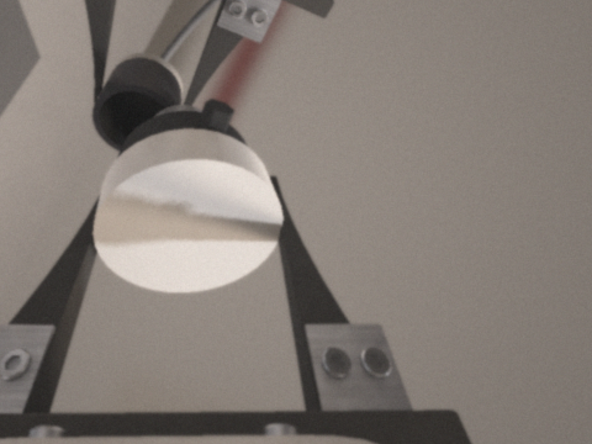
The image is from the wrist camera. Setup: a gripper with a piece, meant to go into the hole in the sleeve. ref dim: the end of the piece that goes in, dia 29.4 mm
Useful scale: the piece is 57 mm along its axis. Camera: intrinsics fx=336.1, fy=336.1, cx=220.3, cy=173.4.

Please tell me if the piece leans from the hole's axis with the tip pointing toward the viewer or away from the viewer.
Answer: Away
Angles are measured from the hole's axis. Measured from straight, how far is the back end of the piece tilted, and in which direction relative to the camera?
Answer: 6°, toward the camera
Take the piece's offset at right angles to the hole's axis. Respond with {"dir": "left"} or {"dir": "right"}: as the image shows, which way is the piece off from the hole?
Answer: {"dir": "right"}
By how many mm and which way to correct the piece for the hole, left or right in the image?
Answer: 20 mm left
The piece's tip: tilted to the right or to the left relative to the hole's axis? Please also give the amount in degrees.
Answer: 6 degrees left
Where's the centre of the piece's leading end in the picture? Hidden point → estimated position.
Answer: (182, 135)
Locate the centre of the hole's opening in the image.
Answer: (135, 123)
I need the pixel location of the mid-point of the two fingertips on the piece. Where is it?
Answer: (193, 178)
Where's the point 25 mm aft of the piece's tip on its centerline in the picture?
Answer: (185, 170)
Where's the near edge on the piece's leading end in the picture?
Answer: (190, 105)
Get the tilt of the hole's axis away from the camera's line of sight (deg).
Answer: 35
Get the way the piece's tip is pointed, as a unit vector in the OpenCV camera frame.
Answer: [-0.14, -0.60, 0.79]
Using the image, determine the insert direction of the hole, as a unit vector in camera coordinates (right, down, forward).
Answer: [-0.01, -0.65, 0.76]
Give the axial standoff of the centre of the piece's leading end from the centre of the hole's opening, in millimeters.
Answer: 6
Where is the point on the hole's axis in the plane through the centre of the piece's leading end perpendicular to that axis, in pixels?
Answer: (132, 130)
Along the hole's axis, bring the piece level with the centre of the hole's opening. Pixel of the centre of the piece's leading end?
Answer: (183, 128)
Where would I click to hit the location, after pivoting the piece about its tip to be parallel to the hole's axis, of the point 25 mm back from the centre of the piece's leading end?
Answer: (177, 174)
